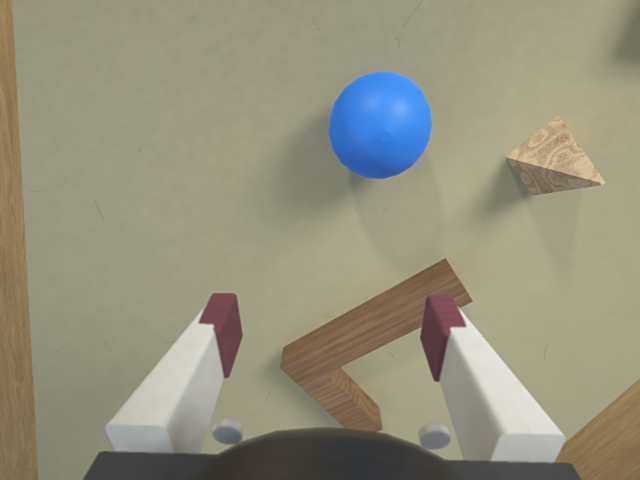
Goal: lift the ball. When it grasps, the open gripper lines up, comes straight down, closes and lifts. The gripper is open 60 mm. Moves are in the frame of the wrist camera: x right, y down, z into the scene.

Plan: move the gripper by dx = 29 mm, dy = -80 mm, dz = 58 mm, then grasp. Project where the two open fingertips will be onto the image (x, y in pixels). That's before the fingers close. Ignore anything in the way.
[324, 131] and [445, 130]

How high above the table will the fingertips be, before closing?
52 mm

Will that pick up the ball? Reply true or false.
false
